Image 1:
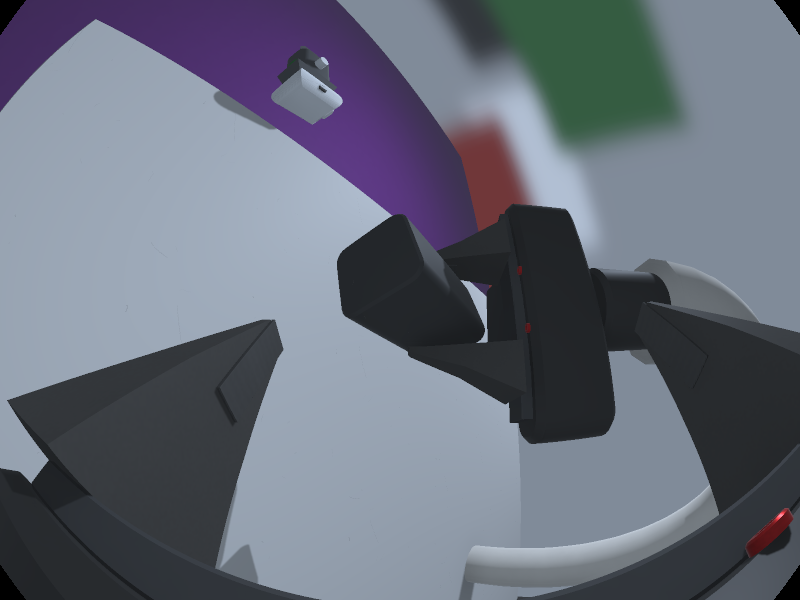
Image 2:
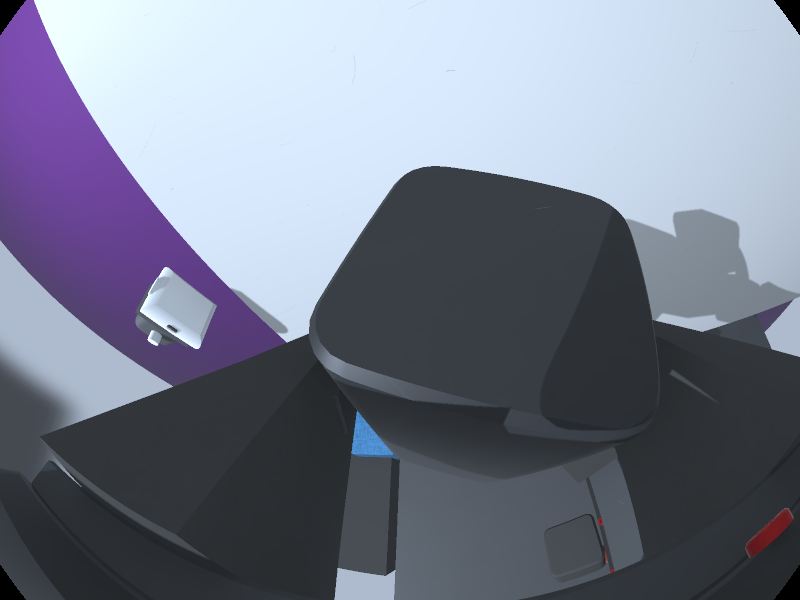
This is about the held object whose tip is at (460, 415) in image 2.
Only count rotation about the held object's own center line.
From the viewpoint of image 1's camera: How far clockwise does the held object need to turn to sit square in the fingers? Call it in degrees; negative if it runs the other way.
19
